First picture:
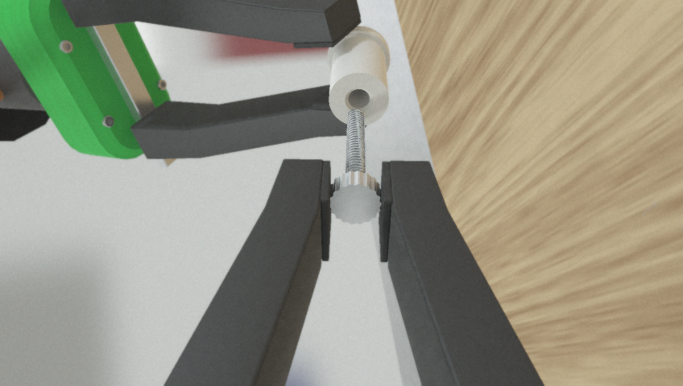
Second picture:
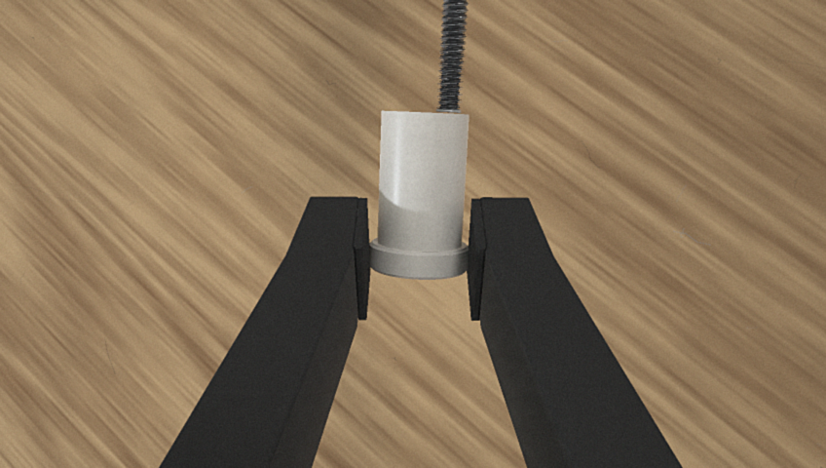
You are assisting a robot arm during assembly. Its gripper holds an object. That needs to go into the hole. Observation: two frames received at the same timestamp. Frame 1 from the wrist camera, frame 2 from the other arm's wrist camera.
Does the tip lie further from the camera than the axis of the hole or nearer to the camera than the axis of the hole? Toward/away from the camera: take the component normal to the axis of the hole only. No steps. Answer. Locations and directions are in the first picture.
further
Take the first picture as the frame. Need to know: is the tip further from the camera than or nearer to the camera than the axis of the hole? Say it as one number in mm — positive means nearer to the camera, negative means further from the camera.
-4.7
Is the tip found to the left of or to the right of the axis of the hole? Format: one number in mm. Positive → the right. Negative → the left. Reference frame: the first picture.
-0.8
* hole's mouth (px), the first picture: (358,100)
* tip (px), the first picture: (355,115)
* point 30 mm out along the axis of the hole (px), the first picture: (359,161)
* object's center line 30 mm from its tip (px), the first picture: (355,179)
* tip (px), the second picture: (448,112)
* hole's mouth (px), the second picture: (425,112)
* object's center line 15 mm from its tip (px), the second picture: (453,29)
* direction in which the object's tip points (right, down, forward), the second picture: [-0.05, 0.98, 0.18]
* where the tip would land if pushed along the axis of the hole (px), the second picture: (448,113)
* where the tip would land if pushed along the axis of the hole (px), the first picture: (355,115)
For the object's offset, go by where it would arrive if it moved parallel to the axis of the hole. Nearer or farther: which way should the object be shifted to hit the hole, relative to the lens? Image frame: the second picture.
Farther
